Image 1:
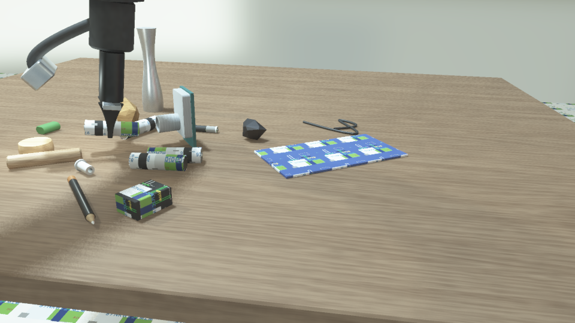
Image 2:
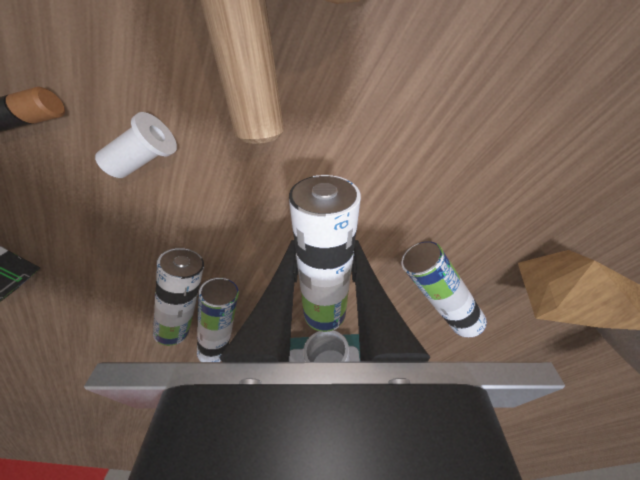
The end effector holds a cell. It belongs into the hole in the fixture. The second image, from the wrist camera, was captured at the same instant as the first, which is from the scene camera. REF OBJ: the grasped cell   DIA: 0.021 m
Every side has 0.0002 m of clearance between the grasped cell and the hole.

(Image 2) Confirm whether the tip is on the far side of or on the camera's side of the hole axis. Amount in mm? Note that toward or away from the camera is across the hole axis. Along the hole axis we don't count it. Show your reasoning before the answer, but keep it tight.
Image 2: tip at [324, 312], hole at [325, 349]
Image 1: tip at [138, 129], hole at [157, 124]
Let g be the gap along the axis, d the offset away from image 2's camera, and s the offset to the right in image 2
s ≈ 3.5 mm
In image 2 it looks 16.9 mm out along the axis: 0.49 g + 0.87 d - 0.02 s = 16.9
In image 1 it looks 26.8 mm out along the axis: 0.98 g + 0.02 d + 0.21 s = 26.8
Solving: g = 26.5 mm, d = 4.6 mm
So: Far side, 4.6 mm
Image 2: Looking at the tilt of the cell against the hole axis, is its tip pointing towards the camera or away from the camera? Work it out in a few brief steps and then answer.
Tip at [324, 312]
50 mm back along its center line: [324, 241]
If it were straight, that would be at [308, 230]
The difference has a component of 12.4 px towards the camera
At about 1.62 px/mm, that's 12.4 / 1.62 = 7.7 mm
Its back end leans asin(7.7 / 50) = 9° that way, so its tip points away from the camera
So: Away
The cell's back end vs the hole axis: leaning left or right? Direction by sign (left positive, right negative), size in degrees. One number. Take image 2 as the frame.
-5
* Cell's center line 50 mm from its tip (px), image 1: [100, 128]
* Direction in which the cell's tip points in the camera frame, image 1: [0.92, 0.01, 0.40]
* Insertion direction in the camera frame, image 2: [0.12, 0.77, 0.63]
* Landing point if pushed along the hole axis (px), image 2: [330, 340]
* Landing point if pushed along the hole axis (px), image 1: [157, 127]
